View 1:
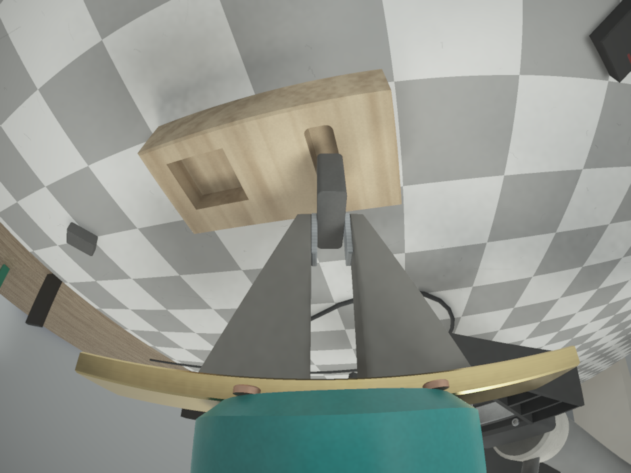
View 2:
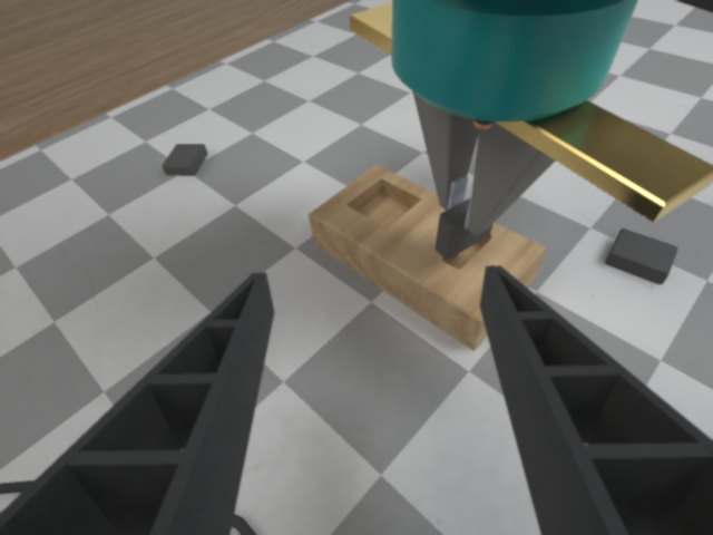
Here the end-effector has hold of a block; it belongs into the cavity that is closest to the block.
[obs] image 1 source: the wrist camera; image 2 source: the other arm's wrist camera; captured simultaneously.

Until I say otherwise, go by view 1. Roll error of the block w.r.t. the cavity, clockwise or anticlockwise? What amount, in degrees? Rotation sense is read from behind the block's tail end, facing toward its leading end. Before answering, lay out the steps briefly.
Across its leading end, its midline runs from (316, 183) to (340, 183)
Matched to the cavity, that would run from (317, 185) to (340, 180)
So it's rolled about 14° clockwise
=> 14° clockwise
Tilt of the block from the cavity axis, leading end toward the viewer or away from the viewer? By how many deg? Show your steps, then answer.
Leading end at (328, 183)
20 mm back along its center line: (330, 222)
If it were straight, that would be at (328, 222)
The difference has a component of 0.6 px toward the viewer
At about 2.13 px/mm, that's 0.6 / 2.13 = 0.3 mm
Its tail end leans asin(0.3 / 20) = 1° that way, so its leading end points away from the viewer
=> 1° away
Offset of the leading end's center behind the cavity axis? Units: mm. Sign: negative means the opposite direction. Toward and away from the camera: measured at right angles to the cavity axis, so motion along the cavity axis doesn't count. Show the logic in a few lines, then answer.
View 1: leading end at (328, 183), cavity at (325, 158)
View 2: leading end at (462, 241), cavity at (467, 247)
Let g be the gap along the axis, d the offset away from view 1's camera, and s the offset to the right in view 1
s ≈ 1.4 mm
In view 1 it looks 9.1 mm out along the axis: 0.57 g + 0.82 d - 0.01 s = 9.1
In view 2 it looks 2.3 mm out along the axis: 0.7 g - 0.54 d - 0.47 s = 2.3
Solving: g = 8.3 mm, d = 5.3 mm
=> 5.3
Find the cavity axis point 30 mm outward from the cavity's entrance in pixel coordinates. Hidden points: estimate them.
(324, 214)
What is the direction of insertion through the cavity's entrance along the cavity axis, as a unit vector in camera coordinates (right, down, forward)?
[0.04, -0.76, 0.65]
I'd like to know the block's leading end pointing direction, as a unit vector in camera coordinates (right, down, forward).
[0.00, -0.75, 0.66]
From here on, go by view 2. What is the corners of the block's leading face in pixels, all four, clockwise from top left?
(433, 248), (478, 223), (491, 234), (446, 260)
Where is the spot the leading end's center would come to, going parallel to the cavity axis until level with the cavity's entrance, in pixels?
(460, 254)
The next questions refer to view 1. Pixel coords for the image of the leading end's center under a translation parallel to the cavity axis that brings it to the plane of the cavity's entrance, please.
(329, 169)
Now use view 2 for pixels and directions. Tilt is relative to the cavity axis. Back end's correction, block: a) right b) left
b
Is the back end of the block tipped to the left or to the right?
right
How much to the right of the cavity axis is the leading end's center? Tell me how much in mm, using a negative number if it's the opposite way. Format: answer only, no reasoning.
-2.5
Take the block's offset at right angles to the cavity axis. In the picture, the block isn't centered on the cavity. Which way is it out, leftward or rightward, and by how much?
Leftward, 2.5 mm
